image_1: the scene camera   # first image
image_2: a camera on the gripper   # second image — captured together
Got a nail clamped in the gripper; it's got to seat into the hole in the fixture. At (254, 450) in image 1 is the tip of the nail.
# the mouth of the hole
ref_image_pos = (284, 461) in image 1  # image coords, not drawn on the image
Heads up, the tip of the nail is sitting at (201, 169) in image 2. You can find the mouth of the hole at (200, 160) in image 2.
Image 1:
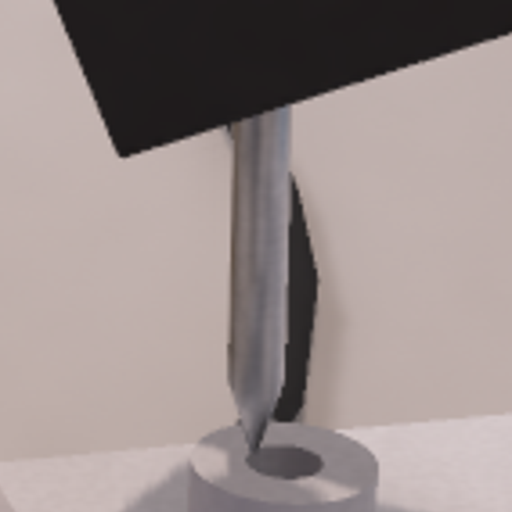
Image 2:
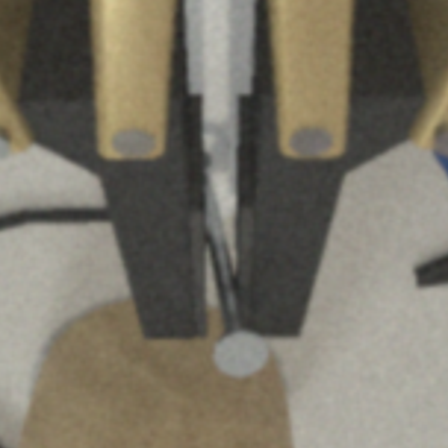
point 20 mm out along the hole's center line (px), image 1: (310, 134)
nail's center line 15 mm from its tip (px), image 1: (260, 218)
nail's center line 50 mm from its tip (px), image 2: (233, 320)
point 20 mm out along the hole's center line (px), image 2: (199, 209)
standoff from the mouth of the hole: 0.000 m
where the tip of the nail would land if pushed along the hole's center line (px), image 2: (201, 169)
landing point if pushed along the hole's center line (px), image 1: (253, 453)

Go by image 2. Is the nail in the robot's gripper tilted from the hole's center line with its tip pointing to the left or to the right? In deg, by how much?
left, 6°

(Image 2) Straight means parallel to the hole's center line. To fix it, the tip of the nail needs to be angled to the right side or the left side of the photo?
It needs to be angled to the right side.

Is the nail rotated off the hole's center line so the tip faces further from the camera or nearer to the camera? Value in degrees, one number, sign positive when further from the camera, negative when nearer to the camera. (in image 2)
0

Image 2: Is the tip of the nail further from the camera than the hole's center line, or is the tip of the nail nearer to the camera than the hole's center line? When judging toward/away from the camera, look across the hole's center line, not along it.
further

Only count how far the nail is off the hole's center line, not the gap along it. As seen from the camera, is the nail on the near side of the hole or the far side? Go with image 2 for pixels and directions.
far

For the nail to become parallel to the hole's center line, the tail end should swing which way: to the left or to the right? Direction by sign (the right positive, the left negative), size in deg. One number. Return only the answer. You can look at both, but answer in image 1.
2

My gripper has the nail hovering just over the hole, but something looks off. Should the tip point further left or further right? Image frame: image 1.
Further left.
